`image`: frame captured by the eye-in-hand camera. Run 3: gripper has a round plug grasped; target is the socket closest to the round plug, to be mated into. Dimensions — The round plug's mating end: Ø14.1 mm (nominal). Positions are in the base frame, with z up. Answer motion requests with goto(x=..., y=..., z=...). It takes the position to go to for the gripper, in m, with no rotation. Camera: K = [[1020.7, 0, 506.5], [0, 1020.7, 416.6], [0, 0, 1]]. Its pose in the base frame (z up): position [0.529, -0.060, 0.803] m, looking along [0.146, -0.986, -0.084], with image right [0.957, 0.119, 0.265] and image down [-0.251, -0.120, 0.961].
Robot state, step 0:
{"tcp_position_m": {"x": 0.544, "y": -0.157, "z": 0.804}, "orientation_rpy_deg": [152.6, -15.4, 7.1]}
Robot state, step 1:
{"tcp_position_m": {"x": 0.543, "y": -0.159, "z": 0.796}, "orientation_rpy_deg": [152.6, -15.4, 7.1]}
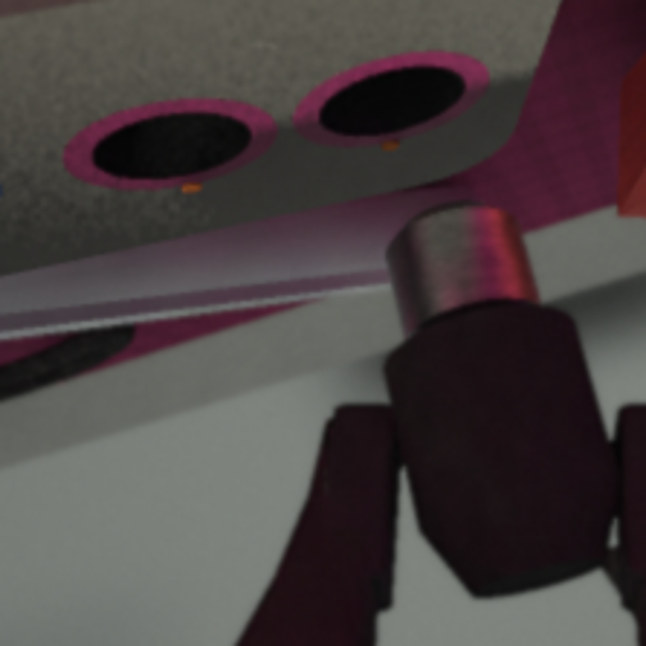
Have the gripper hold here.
goto(x=0.543, y=-0.159, z=0.796)

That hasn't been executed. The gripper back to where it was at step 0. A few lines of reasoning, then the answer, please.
Now at {"x": 0.543, "y": -0.159, "z": 0.796}
Move by {"x": 0.001, "y": 0.002, "z": 0.008}
x: 0.543 + 0.001 = 0.544
y: -0.159 + 0.002 = -0.157
z: 0.796 + 0.008 = 0.804
Answer: goto(x=0.544, y=-0.157, z=0.804)

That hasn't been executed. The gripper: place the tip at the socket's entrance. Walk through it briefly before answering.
Now at {"x": 0.543, "y": -0.159, "z": 0.796}
Move by {"x": -0.003, "y": 0.006, "z": -0.011}
x: 0.543 - 0.003 = 0.540
y: -0.159 + 0.006 = -0.153
z: 0.796 - 0.011 = 0.785
Answer: goto(x=0.540, y=-0.153, z=0.785)
